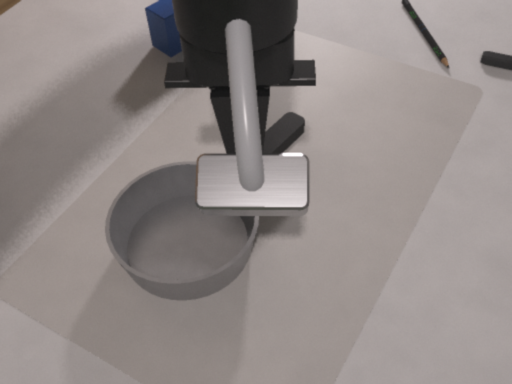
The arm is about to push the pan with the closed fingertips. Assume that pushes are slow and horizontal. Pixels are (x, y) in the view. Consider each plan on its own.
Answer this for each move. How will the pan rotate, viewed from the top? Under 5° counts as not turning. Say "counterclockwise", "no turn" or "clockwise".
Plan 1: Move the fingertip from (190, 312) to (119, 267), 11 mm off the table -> clockwise
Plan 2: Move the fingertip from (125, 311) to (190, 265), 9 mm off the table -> counterclockwise
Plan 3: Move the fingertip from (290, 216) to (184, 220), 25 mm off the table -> no turn
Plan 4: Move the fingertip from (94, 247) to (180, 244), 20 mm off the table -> counterclockwise
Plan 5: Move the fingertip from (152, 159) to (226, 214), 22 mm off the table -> clockwise
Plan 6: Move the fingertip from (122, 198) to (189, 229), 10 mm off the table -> no turn
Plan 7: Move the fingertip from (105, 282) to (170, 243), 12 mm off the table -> no turn
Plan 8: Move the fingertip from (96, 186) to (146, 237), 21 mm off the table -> counterclockwise
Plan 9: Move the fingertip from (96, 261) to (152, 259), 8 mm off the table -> counterclockwise
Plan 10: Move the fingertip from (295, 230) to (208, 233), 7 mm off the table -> no turn
